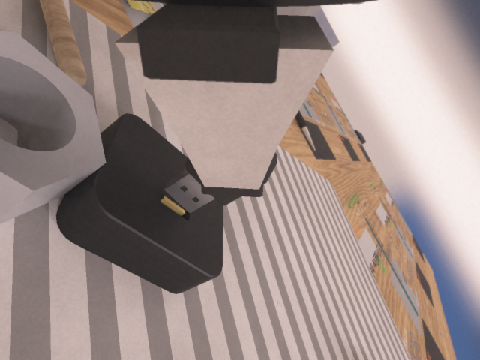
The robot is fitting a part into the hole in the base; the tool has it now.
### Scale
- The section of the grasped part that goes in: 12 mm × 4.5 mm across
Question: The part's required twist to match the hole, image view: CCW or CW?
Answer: CCW
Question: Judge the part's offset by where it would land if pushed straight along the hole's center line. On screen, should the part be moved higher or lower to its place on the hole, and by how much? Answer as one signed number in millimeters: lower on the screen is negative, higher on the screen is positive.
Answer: -1.9 mm
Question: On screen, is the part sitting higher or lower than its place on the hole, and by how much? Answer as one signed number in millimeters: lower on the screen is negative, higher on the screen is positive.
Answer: +1.9 mm
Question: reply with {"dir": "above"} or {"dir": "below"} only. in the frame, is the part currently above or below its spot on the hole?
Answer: {"dir": "above"}
